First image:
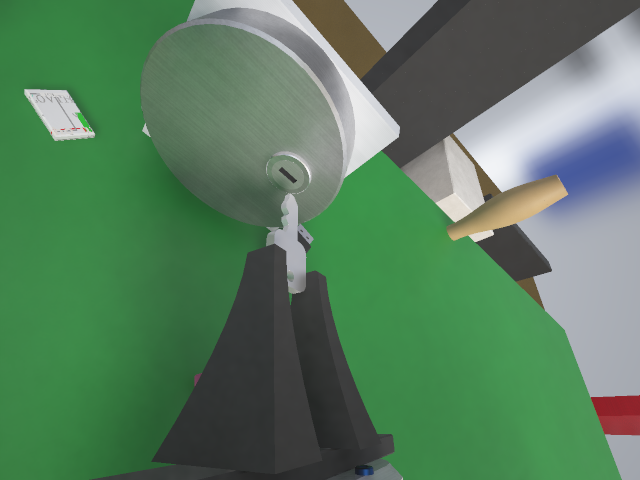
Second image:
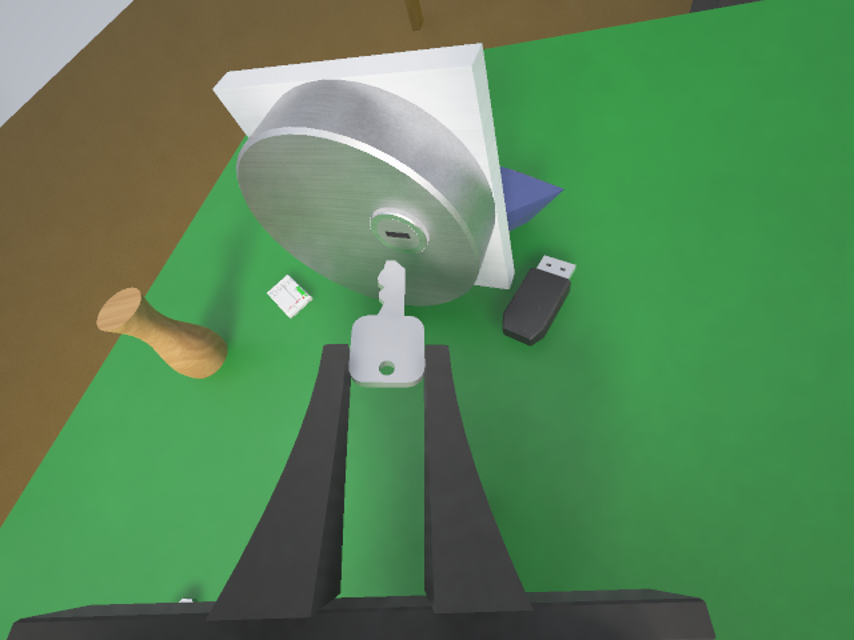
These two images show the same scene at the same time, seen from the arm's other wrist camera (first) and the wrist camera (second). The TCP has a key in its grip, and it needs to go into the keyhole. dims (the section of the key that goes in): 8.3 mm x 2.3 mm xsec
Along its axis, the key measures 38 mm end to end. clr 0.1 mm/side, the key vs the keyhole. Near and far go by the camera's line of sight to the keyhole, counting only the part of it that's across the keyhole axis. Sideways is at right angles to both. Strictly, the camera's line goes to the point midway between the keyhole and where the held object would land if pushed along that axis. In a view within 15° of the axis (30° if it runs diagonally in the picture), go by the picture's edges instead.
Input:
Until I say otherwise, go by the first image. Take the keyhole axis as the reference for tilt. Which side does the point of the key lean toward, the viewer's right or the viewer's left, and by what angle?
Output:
The viewer's left, 19.7°

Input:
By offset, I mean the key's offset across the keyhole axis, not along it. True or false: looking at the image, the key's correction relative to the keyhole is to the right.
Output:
False

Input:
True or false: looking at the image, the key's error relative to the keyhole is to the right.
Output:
True

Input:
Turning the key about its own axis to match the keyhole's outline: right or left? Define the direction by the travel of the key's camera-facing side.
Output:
Left

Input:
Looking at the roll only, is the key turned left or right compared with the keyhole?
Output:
Right

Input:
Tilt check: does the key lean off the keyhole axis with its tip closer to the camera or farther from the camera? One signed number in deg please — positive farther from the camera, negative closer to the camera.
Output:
-6.3

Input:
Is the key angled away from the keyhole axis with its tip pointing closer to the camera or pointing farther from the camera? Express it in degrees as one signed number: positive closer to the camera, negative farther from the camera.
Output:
6.3
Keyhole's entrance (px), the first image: [287, 175]
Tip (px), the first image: [289, 196]
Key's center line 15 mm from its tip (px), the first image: [288, 228]
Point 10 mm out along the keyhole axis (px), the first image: [279, 189]
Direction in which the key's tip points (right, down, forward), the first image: [-0.02, -0.87, 0.50]
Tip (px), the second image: [390, 262]
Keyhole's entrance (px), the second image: [397, 234]
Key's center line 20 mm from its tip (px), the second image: [388, 322]
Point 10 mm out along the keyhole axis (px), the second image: [386, 260]
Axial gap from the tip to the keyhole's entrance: 12.8 mm
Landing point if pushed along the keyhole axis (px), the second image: [405, 229]
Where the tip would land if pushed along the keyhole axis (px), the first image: [299, 177]

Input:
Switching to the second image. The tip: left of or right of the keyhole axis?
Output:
Right

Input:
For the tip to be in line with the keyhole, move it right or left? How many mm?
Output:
1.6 mm left
